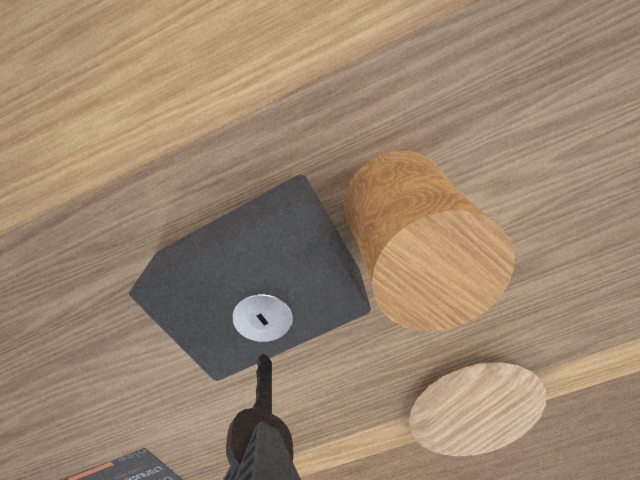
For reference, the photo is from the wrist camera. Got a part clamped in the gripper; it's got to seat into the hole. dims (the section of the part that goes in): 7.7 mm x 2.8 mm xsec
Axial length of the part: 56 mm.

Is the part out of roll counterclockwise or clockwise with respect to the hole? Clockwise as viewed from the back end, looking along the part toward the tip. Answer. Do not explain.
Counterclockwise
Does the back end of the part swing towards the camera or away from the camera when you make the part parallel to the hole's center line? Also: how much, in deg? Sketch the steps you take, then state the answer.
If it were straight, the part would be seen about 45° from end-on
It's seen about 44° from end-on
Its back end leans 45 - 44 = 1° towards the camera, so its tip points away from the camera
=> Away, 1°
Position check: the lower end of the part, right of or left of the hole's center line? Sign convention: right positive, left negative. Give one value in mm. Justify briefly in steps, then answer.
Tip at (263, 356), hole at (262, 319)
Gap along the axis ≈ 22.4 mm
Pushed straight in, it lands at (266, 324)
Its miss has a component of 5.0 px right
Scale that way ≈ 1.94 px/mm
Offset = 5.0 / 1.94 = 2.6 mm
=> +2.6
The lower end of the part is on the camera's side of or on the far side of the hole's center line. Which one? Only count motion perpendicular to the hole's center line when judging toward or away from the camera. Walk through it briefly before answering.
Tip at (263, 356), hole at (262, 319)
Gap along the axis ≈ 22.4 mm
Pushed straight in, it lands at (266, 324)
Its miss has a component of 4.6 px away from the camera
Scale that way ≈ 1.5 px/mm
Offset = 4.6 / 1.5 = 3.1 mm
=> Far side
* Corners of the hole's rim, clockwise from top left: (255, 315), (260, 312), (269, 323), (264, 325)
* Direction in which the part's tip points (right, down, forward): [-0.11, -0.45, 0.88]
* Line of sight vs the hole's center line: 40°
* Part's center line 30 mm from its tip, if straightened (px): (257, 412)
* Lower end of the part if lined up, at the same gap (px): (258, 351)
